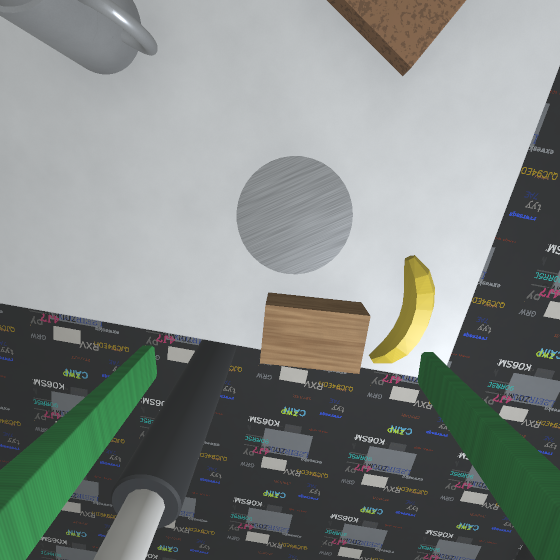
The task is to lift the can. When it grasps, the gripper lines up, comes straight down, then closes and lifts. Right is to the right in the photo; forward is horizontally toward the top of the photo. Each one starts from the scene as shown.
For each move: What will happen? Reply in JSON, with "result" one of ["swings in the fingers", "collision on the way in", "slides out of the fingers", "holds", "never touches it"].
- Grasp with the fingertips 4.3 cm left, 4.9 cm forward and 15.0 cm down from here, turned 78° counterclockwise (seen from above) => {"result": "never touches it"}
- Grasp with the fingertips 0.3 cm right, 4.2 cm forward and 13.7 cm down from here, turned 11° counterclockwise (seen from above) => {"result": "holds"}
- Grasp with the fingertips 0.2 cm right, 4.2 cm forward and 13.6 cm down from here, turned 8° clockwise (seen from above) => {"result": "holds"}
